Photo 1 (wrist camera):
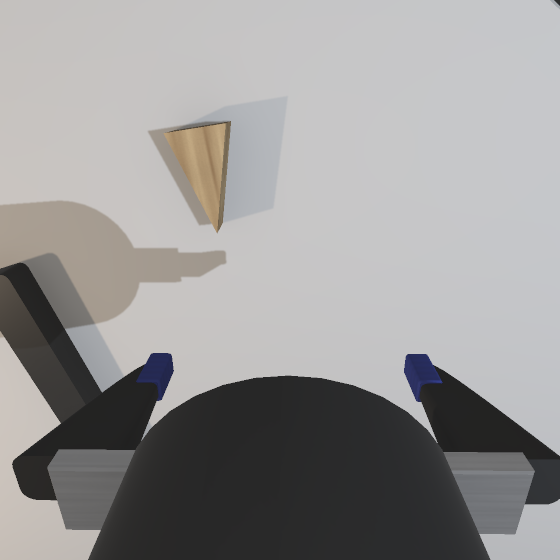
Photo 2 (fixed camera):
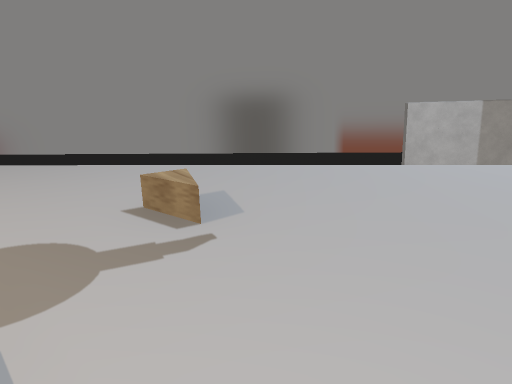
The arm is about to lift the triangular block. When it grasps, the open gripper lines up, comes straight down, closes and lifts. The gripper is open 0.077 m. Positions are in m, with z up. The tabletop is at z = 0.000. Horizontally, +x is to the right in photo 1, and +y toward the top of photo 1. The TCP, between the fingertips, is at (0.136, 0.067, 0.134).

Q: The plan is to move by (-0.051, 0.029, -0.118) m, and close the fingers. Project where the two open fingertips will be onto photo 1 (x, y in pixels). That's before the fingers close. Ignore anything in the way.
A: (130, 199) and (266, 199)

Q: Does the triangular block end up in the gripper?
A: Yes
